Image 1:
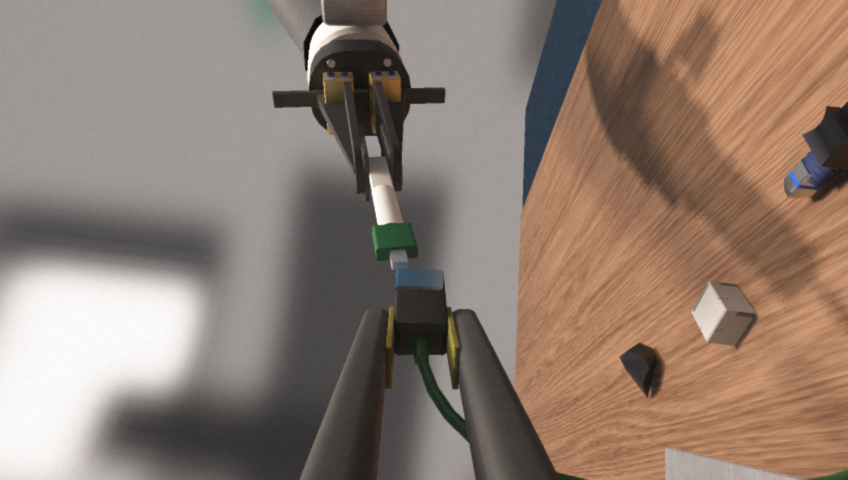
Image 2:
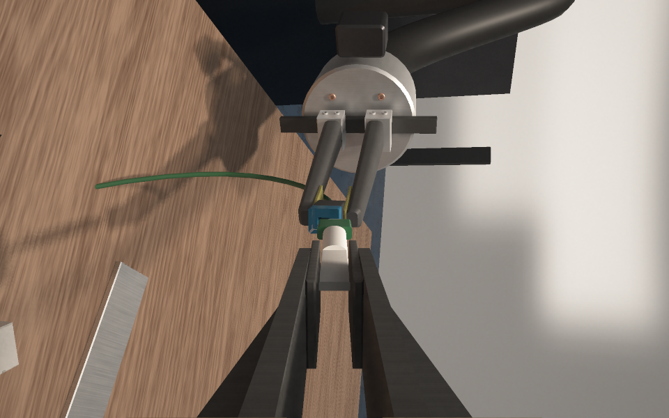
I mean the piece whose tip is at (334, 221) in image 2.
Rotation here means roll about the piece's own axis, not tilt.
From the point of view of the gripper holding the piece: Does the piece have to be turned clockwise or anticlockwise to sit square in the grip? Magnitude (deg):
0°
